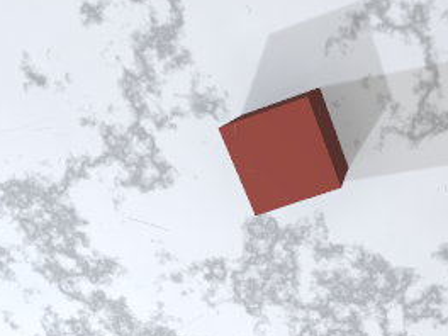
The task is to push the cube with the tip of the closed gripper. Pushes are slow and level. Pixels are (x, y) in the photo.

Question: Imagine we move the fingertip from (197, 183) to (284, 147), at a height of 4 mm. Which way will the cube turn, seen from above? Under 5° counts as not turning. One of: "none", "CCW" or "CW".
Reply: none

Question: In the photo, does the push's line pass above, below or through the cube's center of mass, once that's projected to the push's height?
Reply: Through it

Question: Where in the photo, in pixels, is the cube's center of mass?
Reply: (288, 149)

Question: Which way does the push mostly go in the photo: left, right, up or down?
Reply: right
